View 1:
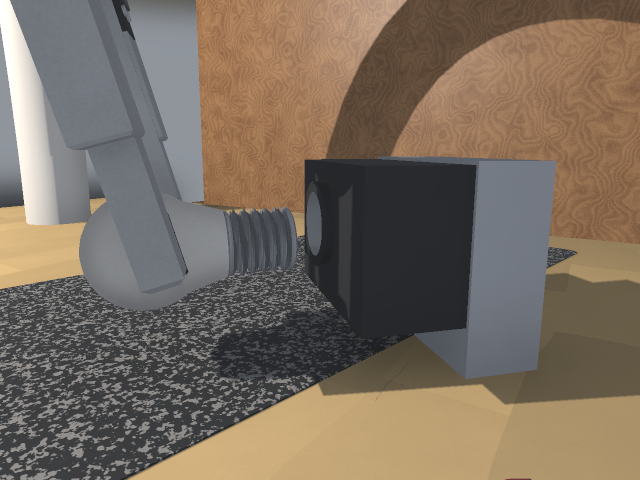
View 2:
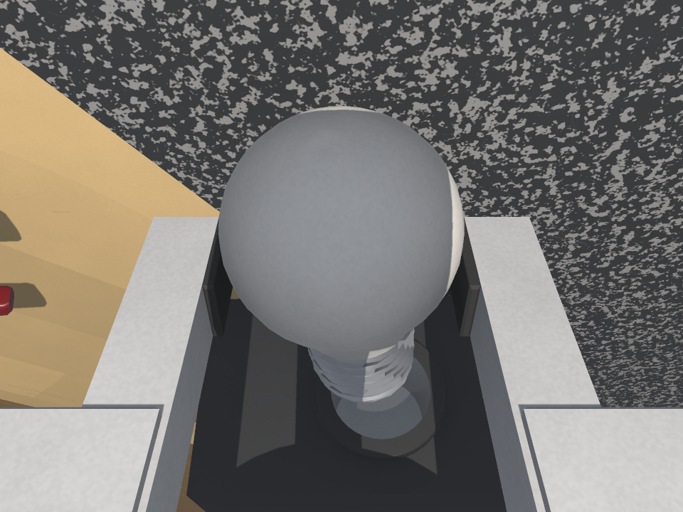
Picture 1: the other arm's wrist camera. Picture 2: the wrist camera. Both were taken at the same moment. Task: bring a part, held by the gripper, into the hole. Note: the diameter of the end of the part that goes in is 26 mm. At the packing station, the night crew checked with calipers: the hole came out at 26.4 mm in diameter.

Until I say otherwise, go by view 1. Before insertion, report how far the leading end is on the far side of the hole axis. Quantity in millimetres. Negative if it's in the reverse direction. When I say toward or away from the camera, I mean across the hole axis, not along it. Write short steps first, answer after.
View 1: leading end at (289, 238), hole at (313, 223)
View 2: leading end at (363, 356), hole at (380, 389)
Let g be the gap along the axis, d the offset away from view 1's camera, and s the offset downward in view 1
s ≈ 5.4 mm
In view 1 it looks 9.9 mm out along the axis: 0.97 g + 0.23 d = 9.9
In view 2 it looks -4.8 mm across the axis (right is positive): 0.96 d - 0.27 s = -4.8
Solving: g = 11.0 mm, d = -3.5 mm
Answer: -3.5
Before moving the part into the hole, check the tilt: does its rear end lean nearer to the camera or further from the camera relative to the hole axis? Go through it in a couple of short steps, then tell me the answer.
If it were straight, the part would be seen about 79° from end-on
It's seen about 76° from end-on
Its rear end leans 79 - 76 = 3° nearer to the camera, so its leading end points further from the camera
Answer: Nearer
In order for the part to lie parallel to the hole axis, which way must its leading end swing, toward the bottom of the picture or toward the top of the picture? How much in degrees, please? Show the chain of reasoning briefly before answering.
Leading end at (289, 238)
50 mm back along its center line: (157, 248)
If it were straight, that would be at (158, 244)
The difference has a component of 4.7 px toward the bottom of the picture
At about 2.69 px/mm, that's 4.7 / 2.69 = 1.7 mm
Its rear end leans asin(1.7 / 50) = 2° that way, so its leading end points toward the top of the picture
Answer: Down, 2°
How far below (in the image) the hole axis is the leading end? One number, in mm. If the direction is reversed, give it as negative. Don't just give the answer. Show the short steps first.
Leading end at (289, 238), hole at (313, 223)
Gap along the axis ≈ 11.1 mm
Pushed straight in, it lands at (316, 236)
Its miss has a component of 13.2 px toward the bottom of the picture
Scale that way ≈ 2.43 px/mm
Offset = 13.2 / 2.43 = 5.4 mm
Answer: 5.4
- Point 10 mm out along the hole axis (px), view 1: (289, 224)
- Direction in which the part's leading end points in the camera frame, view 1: [0.95, -0.07, 0.31]
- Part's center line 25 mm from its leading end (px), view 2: (355, 308)
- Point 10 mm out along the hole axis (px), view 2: (381, 375)
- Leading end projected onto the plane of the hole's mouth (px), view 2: (363, 372)
